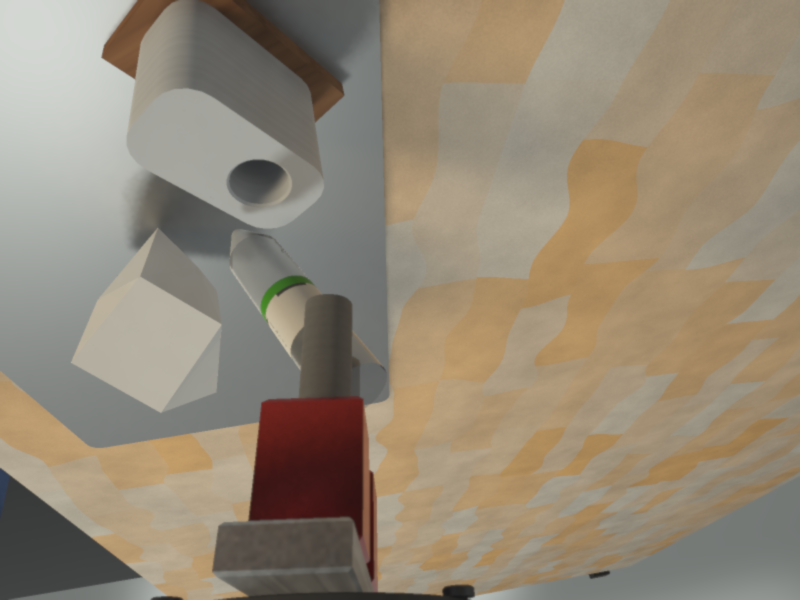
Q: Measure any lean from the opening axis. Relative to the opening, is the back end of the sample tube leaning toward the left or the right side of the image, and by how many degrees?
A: Toward the right side, 21 degrees
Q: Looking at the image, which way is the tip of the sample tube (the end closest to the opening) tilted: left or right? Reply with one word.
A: left
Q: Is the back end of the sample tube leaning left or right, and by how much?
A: Right, 21°
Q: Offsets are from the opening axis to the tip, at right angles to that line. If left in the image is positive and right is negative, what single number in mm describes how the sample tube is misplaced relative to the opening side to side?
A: +6.6 mm
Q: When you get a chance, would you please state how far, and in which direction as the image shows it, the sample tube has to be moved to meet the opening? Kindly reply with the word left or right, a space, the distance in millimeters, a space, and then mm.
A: right 6.6 mm
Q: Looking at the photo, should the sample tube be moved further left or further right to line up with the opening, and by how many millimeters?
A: Further right, 6.6 mm
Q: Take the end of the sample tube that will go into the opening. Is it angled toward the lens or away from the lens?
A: Away from the lens
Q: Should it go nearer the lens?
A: Yes
